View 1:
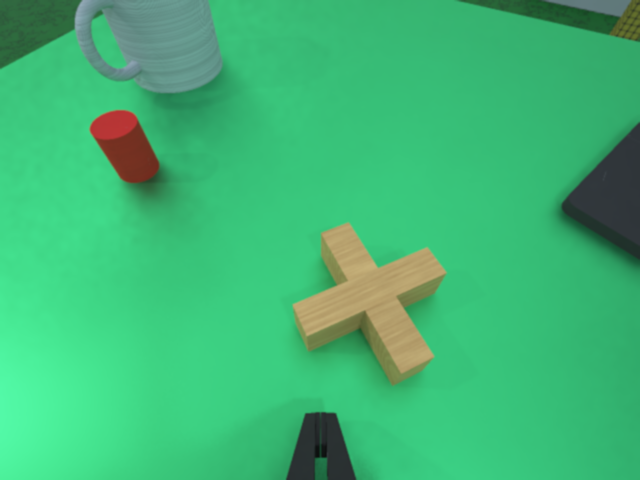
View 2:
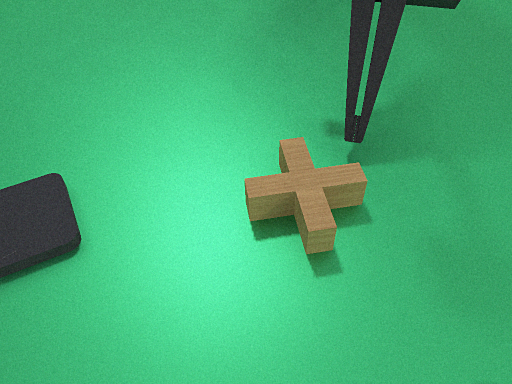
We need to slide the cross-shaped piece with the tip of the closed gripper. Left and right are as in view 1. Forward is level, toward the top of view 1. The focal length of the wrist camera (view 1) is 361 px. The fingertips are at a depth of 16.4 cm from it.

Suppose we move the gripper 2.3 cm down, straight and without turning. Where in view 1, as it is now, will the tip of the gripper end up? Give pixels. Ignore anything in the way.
[320, 424]

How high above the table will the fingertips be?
-1.0 cm

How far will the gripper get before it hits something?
About 1.1 cm

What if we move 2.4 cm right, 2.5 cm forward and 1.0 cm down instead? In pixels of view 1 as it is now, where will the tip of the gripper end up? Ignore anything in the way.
[366, 367]

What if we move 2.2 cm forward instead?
[320, 368]
